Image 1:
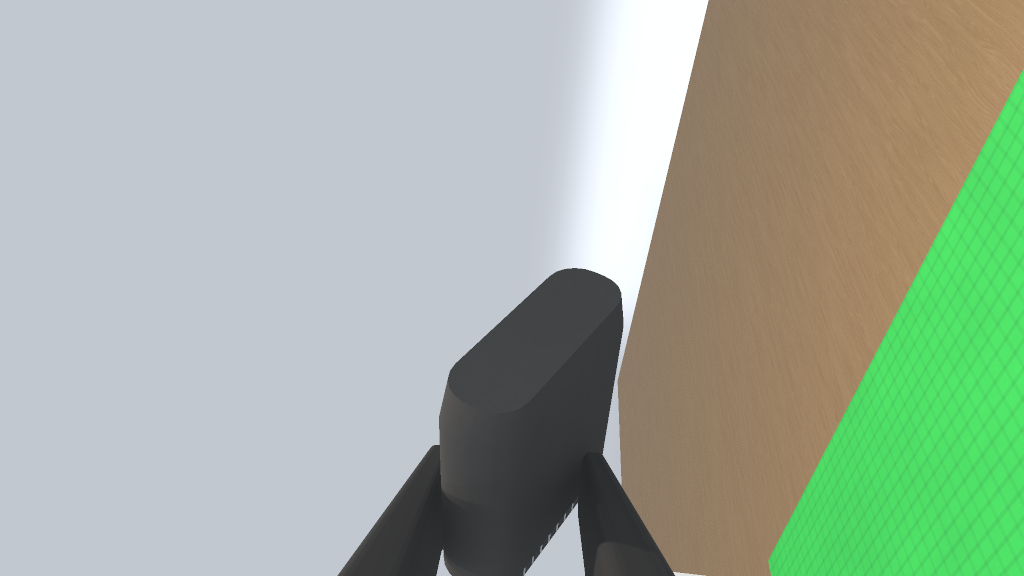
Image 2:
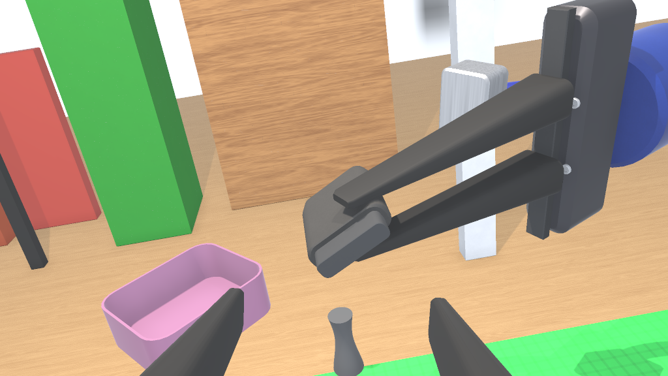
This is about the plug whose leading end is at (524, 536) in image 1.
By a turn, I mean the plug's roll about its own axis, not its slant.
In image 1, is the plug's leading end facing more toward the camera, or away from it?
away
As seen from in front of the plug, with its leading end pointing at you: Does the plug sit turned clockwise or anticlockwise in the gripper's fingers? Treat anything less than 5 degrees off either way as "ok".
anticlockwise
